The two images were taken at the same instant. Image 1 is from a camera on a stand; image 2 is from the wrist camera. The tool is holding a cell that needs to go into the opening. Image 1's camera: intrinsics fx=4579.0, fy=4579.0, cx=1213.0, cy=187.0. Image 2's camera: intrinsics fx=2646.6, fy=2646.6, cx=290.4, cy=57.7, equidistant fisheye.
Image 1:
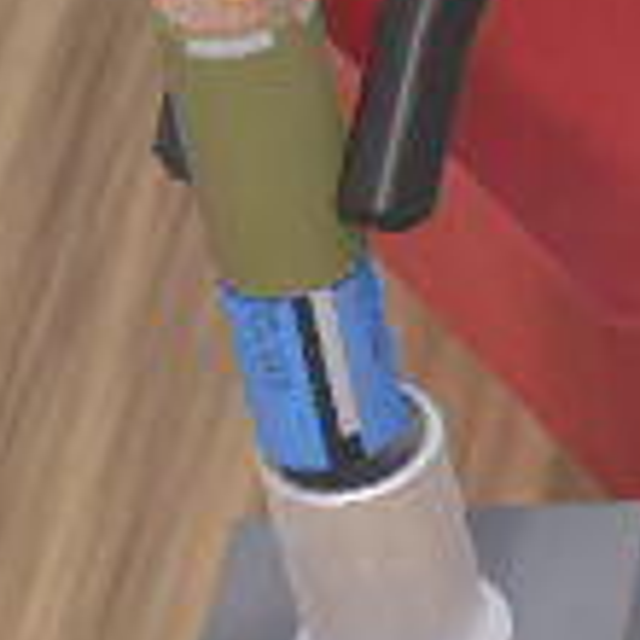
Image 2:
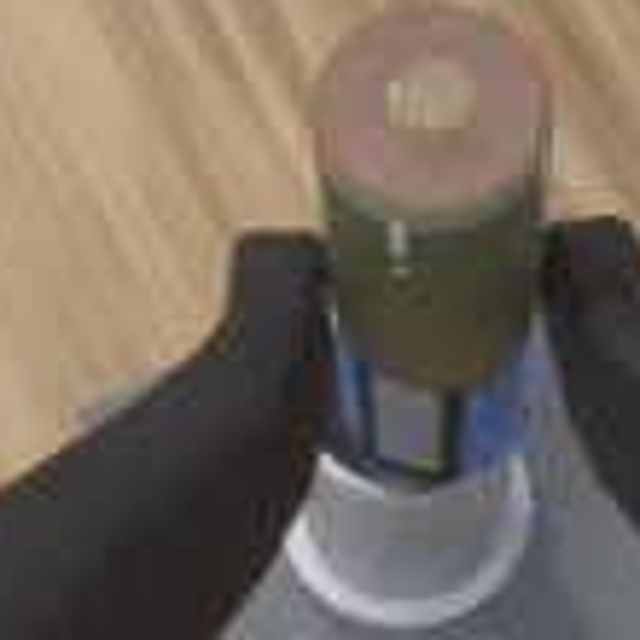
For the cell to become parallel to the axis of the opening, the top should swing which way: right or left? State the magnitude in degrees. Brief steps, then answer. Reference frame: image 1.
Tip at (329, 422)
30 mm back along its center line: (271, 170)
If it were straight, that would be at (263, 173)
The difference has a component of 8.6 px right
At about 11.25 px/mm, that's 8.6 / 11.25 = 0.8 mm
Its top leans asin(0.8 / 30) = 2° that way, so its tip points left
Answer: Left, 2 degrees
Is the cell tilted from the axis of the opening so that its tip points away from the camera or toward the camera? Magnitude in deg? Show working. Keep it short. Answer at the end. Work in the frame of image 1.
If it were straight, the cell would be seen about 51° from end-on
It's seen about 51° from end-on
Its top leans 51 - 51 = 0°
Answer: 0 degrees
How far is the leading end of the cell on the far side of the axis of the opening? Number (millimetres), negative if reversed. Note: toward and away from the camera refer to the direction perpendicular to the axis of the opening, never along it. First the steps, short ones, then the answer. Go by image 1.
Image 1: tip at (329, 422), opening at (348, 437)
Image 2: tip at (437, 395), opening at (404, 393)
Let g be the gap along the axis, d the offset away from image 1's camera, and s the offset to the right in image 1
s ≈ -1.4 mm
In image 1 it looks 1.8 mm out along the axis: 0.77 g + 0.63 d = 1.8
In image 2 it looks -0.2 mm out along the axis: 0.36 g - 0.65 d - 0.67 s = -0.2
Solving: g = 0.6 mm, d = 2.1 mm
Answer: 2.1
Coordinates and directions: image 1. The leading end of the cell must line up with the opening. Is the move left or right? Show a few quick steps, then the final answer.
Tip at (329, 422), opening at (348, 437)
Gap along the axis ≈ 0.6 mm
Pushed straight in, it lands at (330, 427)
Its miss has a component of 15.2 px left
Scale that way ≈ 10.77 px/mm
Offset = 15.2 / 10.77 = 1.4 mm
Answer: Right
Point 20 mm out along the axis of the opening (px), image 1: (306, 273)
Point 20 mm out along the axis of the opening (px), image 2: (403, 289)
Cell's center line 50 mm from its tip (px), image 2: (432, 106)
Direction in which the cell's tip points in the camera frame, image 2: [0.06, 0.45, 0.89]
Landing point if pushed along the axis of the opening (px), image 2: (437, 398)
